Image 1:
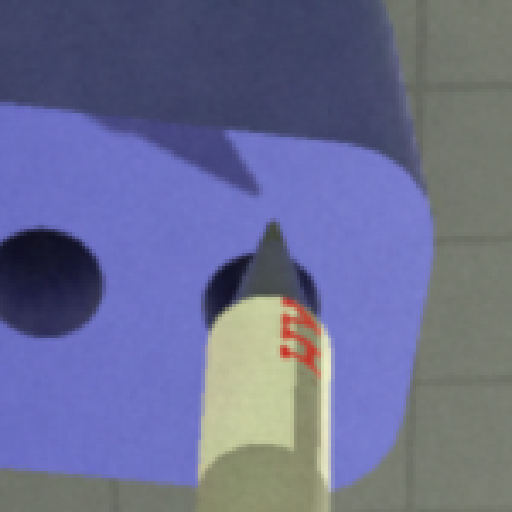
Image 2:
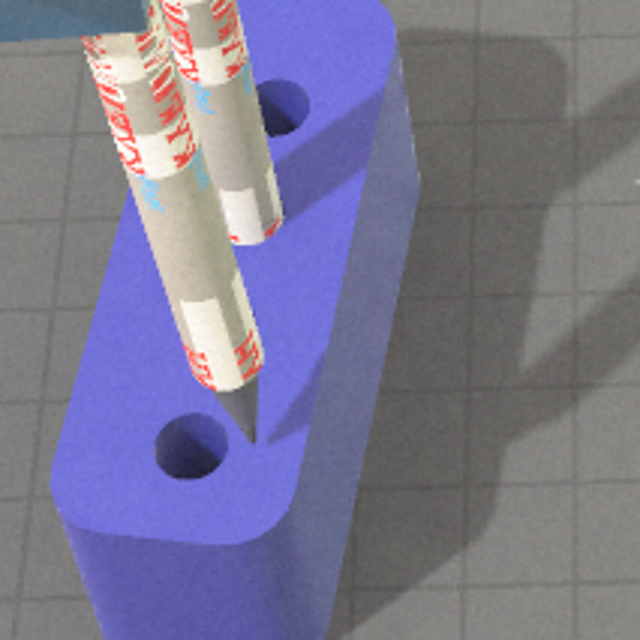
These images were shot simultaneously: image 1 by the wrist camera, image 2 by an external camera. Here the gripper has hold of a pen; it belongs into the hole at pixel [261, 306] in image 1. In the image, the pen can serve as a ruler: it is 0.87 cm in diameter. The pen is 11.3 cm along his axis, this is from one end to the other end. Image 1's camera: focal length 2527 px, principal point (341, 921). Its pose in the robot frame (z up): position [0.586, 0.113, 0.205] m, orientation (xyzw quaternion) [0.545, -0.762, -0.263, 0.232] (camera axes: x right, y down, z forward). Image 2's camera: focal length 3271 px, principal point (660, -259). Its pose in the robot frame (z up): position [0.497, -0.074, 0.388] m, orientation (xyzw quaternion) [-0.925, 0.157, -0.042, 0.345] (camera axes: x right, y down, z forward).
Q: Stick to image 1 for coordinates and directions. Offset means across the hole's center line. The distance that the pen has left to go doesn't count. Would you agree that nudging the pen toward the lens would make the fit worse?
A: Yes
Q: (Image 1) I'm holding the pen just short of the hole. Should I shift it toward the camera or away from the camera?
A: I should shift it away from the camera.
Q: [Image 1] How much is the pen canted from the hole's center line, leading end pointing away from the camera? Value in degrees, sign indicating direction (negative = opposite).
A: -3
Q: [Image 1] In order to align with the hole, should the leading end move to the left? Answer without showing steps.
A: Yes
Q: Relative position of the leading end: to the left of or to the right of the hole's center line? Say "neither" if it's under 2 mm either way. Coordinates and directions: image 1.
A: neither
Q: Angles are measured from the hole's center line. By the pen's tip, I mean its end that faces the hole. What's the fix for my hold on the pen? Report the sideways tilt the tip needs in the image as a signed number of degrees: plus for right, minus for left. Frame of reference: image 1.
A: -4°
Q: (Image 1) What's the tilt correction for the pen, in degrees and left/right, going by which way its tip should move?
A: 4° left
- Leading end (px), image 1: (273, 225)
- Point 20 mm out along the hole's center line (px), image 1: (272, 435)
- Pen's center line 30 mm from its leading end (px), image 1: (265, 446)
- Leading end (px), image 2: (253, 440)
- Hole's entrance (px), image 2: (191, 446)
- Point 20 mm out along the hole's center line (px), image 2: (168, 365)
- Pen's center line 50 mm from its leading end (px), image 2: (177, 201)
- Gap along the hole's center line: 3 mm
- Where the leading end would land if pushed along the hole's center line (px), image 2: (256, 451)
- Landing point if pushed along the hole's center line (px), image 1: (271, 209)
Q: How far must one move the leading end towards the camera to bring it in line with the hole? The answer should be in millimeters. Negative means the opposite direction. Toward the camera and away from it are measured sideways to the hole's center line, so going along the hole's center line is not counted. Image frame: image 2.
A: -3
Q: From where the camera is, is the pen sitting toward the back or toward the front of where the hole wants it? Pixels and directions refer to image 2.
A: front
